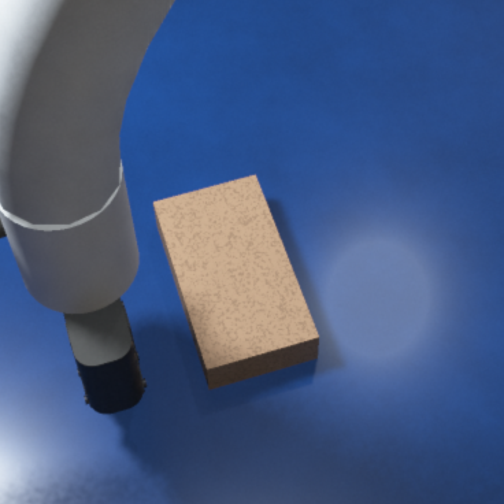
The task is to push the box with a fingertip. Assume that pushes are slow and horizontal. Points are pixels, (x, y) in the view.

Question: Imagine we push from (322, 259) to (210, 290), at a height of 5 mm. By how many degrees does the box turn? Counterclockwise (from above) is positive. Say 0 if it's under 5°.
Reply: 0
